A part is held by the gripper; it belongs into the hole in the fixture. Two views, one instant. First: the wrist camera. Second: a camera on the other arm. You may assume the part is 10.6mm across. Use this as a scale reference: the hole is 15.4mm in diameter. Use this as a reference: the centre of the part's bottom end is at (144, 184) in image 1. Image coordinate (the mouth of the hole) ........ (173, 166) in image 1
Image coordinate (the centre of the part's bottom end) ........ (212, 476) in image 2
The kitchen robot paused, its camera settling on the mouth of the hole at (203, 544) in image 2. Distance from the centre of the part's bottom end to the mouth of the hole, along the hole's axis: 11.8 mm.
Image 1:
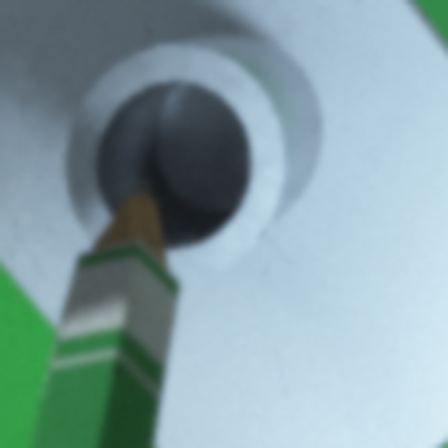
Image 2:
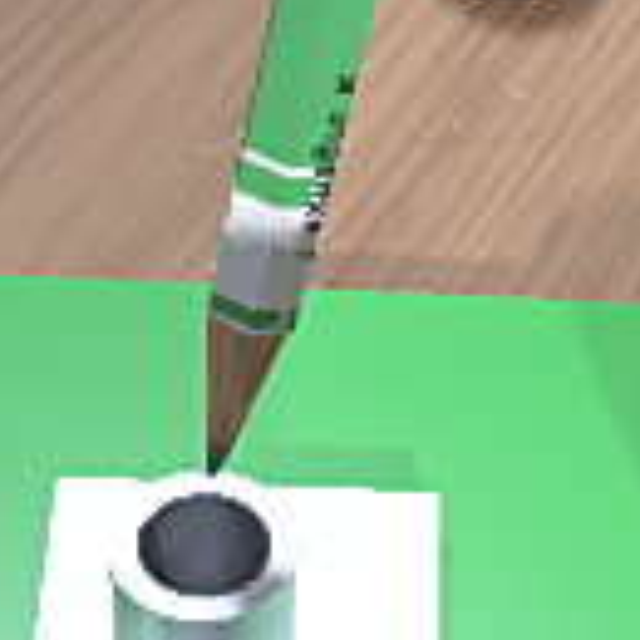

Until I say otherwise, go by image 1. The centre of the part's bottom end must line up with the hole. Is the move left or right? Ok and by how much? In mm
1 mm right
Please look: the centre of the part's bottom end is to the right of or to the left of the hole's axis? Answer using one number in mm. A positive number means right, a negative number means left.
-1
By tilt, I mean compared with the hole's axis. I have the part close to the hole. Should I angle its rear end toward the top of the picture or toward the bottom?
Top
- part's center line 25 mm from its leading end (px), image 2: (260, 274)
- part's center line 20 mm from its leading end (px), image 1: (122, 291)
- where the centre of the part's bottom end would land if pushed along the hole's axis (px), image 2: (212, 545)
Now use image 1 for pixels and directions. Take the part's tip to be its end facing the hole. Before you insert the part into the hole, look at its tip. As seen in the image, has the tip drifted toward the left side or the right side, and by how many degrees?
The left side, 4 degrees
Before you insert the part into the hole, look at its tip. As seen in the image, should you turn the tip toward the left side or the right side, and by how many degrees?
The right side, 4 degrees
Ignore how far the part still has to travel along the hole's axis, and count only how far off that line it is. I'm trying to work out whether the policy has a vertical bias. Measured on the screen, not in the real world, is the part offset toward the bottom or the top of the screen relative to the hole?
Bottom
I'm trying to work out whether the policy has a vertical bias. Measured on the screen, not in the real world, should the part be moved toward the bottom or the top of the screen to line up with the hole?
Top
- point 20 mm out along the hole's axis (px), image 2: (201, 424)
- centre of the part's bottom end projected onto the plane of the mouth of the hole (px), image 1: (164, 172)
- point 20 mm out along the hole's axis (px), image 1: (138, 185)
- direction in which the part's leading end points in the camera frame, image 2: [-0.24, 0.83, 0.50]
